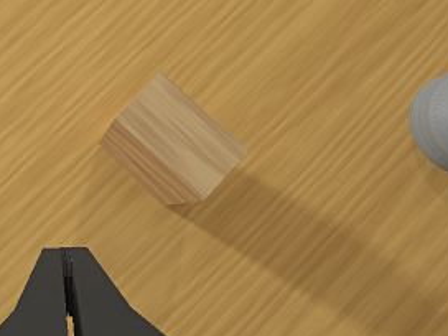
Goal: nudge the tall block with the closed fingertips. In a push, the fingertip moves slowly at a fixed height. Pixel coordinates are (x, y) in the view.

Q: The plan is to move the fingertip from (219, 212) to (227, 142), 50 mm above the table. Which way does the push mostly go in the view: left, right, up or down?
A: up

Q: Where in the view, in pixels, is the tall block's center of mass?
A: (162, 146)

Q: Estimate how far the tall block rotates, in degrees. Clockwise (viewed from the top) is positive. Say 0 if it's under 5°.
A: -27
